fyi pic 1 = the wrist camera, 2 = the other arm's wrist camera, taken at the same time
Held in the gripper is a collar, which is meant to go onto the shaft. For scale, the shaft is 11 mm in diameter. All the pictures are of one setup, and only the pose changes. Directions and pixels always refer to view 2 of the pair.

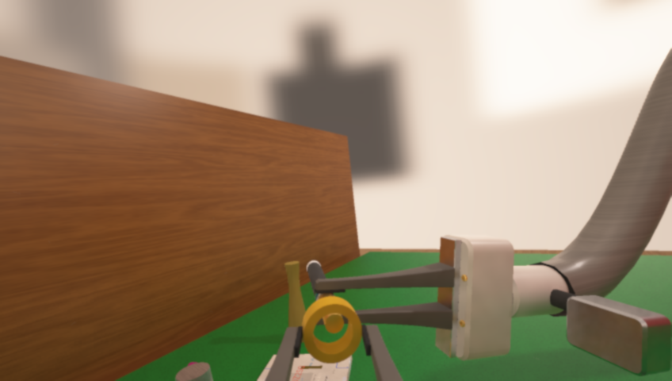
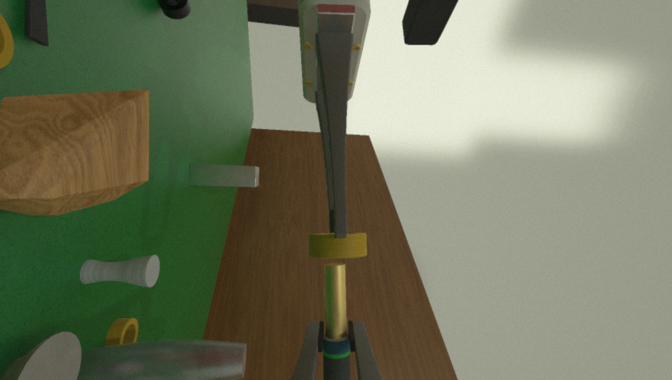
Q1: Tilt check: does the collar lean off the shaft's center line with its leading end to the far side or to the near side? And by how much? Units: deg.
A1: 0°
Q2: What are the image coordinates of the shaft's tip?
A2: [334, 264]
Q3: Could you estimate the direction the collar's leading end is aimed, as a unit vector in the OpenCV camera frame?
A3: [0.02, 0.99, -0.12]

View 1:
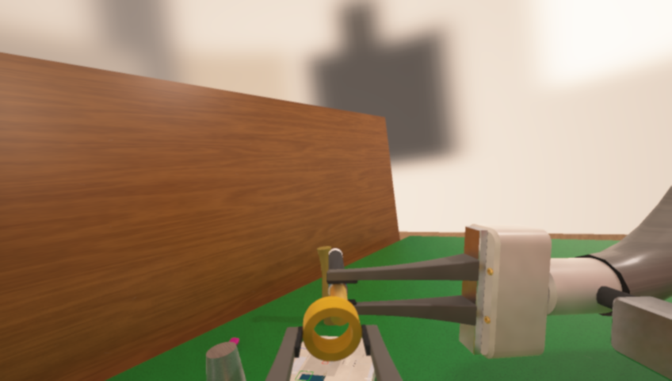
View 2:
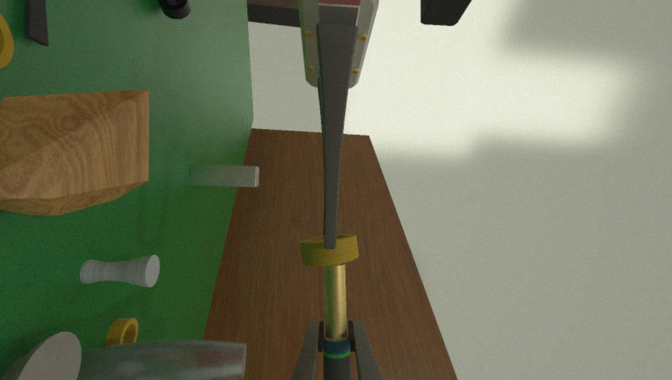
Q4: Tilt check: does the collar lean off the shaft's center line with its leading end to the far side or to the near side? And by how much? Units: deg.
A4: far side, 4°
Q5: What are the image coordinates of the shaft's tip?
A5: [334, 264]
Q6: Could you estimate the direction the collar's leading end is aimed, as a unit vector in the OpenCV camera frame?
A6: [0.12, 0.99, -0.04]

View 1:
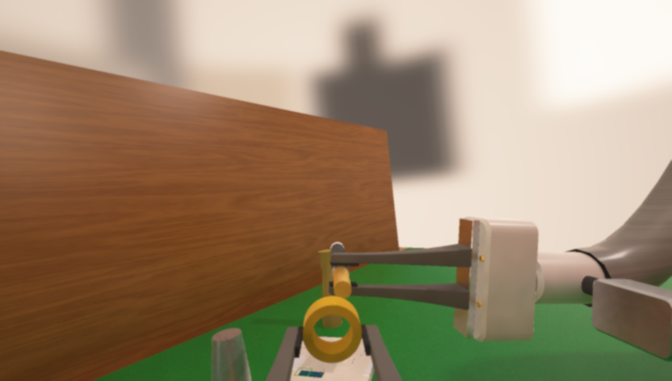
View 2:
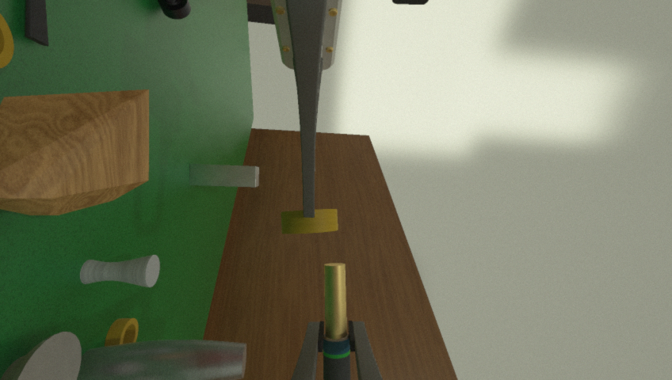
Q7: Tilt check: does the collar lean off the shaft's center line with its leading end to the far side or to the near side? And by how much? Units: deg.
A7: far side, 1°
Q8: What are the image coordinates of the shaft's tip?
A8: [334, 264]
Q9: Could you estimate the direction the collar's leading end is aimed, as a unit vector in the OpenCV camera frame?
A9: [0.06, 0.99, -0.09]

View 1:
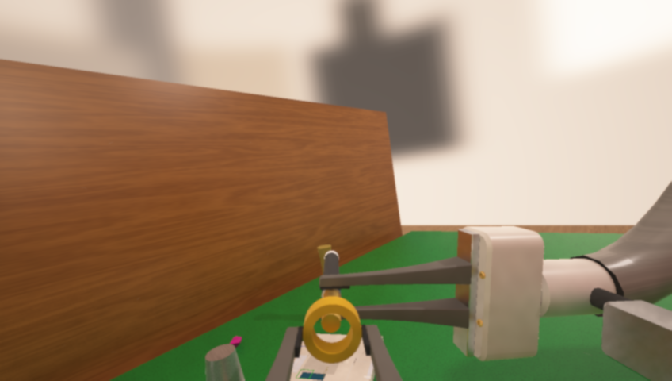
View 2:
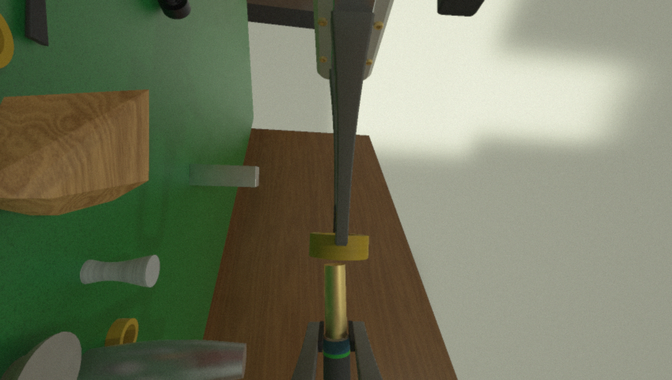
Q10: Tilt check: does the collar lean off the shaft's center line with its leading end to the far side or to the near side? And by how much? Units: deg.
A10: 0°
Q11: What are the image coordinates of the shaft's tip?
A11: [334, 264]
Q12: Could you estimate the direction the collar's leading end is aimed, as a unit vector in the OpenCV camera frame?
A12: [-0.05, 0.99, -0.11]

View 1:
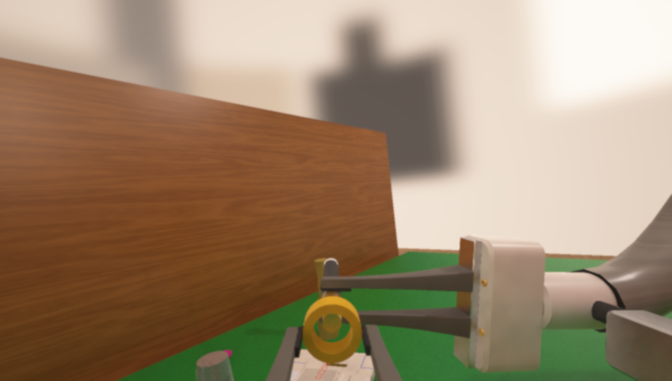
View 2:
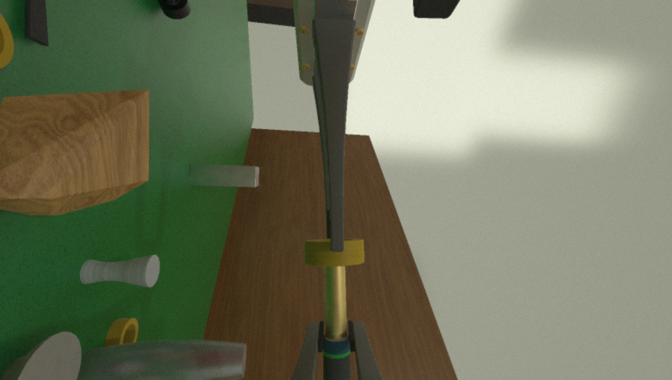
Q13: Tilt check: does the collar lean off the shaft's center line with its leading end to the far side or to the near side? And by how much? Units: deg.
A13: 0°
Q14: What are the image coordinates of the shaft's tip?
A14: [334, 264]
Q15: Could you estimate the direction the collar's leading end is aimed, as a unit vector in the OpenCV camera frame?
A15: [0.02, 0.99, -0.12]
